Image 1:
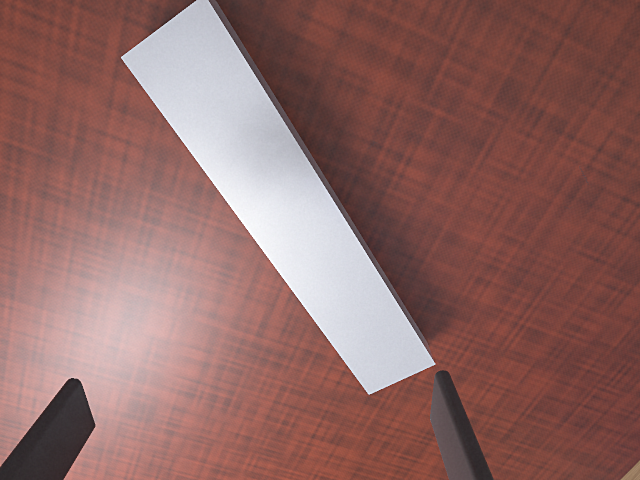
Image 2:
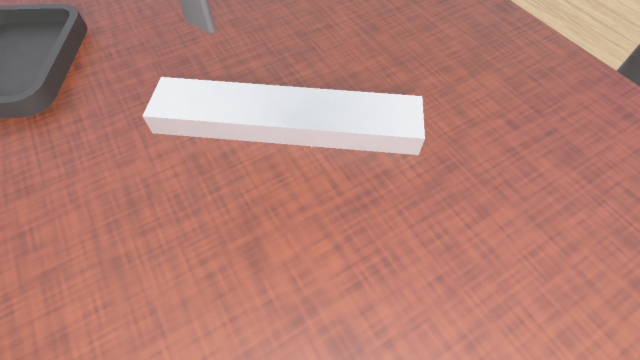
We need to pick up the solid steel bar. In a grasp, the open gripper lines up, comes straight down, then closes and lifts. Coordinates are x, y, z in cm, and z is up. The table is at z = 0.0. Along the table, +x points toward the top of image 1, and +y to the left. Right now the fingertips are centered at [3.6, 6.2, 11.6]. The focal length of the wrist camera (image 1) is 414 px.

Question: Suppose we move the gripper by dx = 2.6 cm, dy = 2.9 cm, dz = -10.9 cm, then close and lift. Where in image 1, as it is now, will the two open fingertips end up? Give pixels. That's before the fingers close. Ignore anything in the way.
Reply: [133, 182] and [316, 178]

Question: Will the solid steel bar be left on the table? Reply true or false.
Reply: true

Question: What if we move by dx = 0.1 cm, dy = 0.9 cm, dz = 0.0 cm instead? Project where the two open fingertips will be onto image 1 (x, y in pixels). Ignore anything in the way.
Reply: [52, 400] and [393, 393]
